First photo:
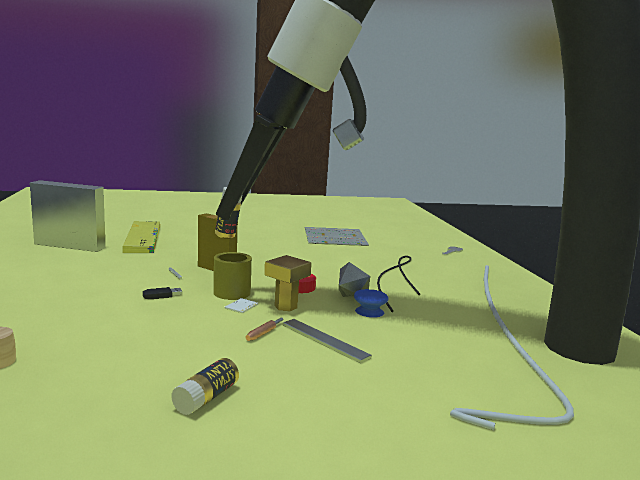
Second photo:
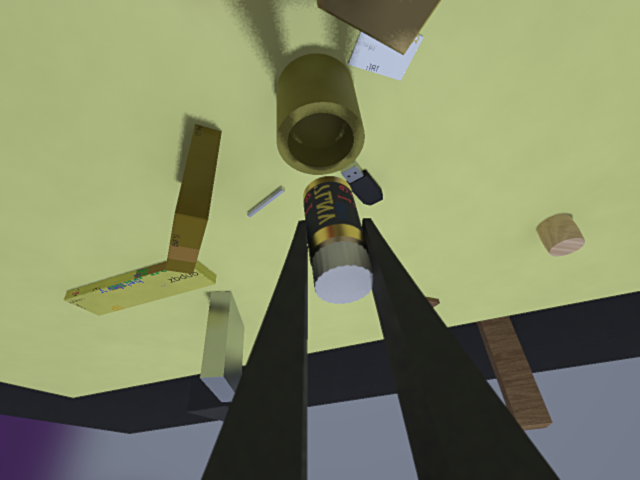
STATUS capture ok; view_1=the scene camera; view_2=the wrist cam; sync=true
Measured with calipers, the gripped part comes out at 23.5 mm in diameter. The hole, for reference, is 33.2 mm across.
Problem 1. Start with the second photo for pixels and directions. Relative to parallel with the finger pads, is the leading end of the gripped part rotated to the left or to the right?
Left
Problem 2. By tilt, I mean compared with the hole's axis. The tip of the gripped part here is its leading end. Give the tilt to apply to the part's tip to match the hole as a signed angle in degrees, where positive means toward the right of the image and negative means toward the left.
+3°
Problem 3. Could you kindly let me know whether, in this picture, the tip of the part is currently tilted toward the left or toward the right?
The tip is tilted toward the left.
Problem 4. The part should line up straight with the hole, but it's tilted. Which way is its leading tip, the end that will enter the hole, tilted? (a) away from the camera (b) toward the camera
a
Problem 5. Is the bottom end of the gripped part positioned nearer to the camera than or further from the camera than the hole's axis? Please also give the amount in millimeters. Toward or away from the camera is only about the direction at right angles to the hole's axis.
10.3 mm further
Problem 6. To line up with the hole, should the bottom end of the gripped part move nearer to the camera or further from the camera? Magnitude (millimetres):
10.3 mm nearer
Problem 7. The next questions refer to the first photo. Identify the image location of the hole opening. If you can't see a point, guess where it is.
(232, 257)
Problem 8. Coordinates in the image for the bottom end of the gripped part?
(224, 235)
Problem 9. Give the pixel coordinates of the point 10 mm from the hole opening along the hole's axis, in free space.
(233, 249)
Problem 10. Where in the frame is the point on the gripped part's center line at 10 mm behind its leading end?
(226, 227)
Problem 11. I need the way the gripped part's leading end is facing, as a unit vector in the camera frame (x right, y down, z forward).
[-0.23, 0.92, 0.31]
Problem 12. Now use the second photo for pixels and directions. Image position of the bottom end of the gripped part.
(327, 194)
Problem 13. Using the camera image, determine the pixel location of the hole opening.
(320, 142)
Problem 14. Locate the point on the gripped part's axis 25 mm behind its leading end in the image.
(333, 229)
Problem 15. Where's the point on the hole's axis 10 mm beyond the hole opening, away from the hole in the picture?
(322, 155)
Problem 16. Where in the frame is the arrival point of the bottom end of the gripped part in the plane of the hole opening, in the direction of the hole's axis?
(322, 158)
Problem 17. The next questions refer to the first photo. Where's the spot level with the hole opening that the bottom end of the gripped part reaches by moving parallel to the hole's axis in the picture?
(224, 256)
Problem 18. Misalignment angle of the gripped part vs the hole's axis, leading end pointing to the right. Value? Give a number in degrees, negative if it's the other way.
-9
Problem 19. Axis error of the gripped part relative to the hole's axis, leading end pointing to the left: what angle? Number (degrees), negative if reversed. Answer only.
9
